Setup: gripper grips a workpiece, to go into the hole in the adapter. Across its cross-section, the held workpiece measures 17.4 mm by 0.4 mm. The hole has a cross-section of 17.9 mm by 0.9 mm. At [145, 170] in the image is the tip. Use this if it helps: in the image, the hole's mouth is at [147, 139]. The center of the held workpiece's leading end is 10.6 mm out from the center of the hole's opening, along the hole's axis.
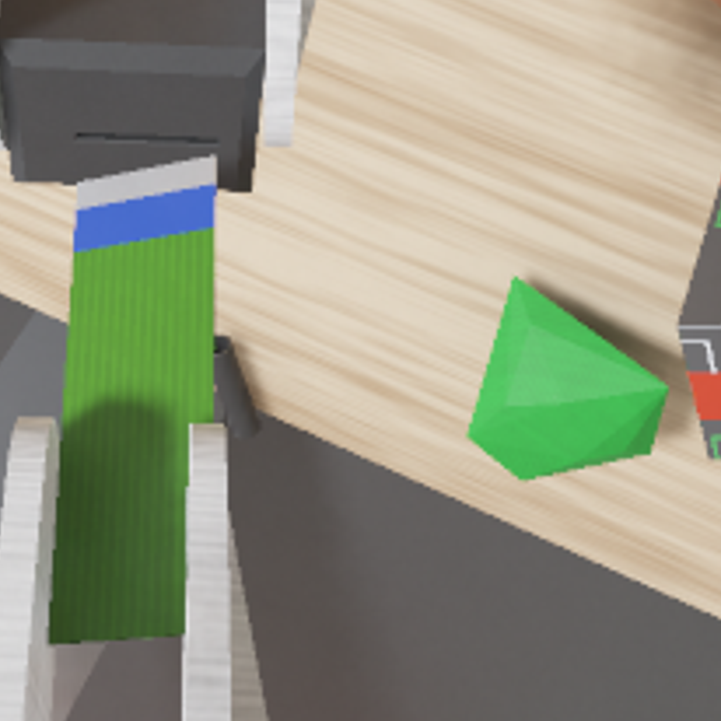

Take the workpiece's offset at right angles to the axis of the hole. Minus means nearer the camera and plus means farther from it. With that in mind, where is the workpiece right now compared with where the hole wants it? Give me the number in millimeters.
-4.9 mm

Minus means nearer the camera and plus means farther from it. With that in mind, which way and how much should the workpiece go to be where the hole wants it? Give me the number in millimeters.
+4.9 mm

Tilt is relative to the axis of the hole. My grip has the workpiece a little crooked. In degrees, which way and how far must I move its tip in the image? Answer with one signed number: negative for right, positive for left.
-1.7°

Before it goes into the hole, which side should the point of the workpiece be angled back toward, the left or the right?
It should be angled back toward the right.

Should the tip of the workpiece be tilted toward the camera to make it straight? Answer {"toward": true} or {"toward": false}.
{"toward": false}

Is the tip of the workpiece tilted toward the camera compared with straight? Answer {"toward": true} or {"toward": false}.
{"toward": true}

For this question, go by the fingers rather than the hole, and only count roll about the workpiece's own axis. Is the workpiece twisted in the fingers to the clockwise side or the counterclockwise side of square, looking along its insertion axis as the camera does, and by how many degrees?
the counterclockwise side, 19.5 degrees

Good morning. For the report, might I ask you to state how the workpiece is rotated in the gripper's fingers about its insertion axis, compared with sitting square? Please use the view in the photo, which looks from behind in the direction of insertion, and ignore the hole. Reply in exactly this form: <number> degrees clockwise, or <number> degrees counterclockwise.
19.5 degrees counterclockwise

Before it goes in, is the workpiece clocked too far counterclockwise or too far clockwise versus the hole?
counterclockwise

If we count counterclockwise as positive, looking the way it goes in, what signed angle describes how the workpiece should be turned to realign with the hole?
-19.5°
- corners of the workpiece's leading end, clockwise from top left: [79, 182], [212, 155], [213, 158], [81, 184]
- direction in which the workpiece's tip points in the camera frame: [0.02, -0.91, 0.41]
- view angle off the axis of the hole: 42.3 degrees
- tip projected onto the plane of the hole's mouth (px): [150, 109]
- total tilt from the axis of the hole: 8.7 degrees
